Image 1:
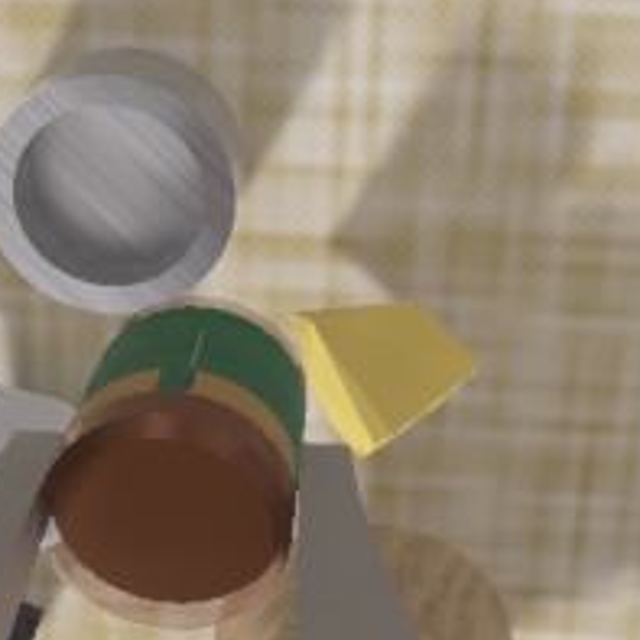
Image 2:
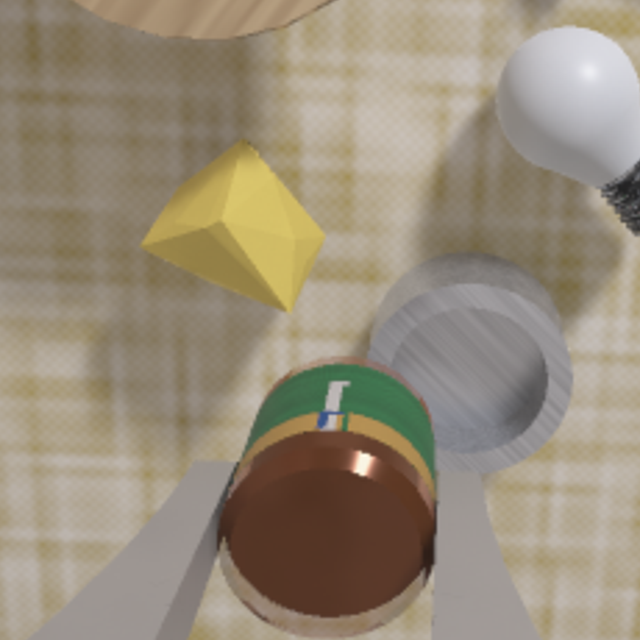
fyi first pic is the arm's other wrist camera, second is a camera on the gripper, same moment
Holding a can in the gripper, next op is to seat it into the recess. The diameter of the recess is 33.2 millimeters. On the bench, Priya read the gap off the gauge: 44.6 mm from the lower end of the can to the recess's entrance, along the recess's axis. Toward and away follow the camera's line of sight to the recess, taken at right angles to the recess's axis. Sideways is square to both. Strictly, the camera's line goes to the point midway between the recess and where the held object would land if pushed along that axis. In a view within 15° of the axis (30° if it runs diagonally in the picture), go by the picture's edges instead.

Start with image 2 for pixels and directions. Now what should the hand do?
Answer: Shift the can 22 mm right and 10 mm to the far side. Then guide it straight in.
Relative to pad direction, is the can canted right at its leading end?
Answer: no
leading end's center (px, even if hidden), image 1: [203, 385]
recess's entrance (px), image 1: [109, 197]
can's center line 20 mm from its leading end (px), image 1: [181, 465]
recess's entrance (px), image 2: [468, 382]
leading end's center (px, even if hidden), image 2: [345, 434]
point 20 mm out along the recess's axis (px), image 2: [470, 427]
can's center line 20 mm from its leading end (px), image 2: [334, 498]
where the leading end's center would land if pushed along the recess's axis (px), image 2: [366, 330]
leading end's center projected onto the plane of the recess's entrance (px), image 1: [232, 261]
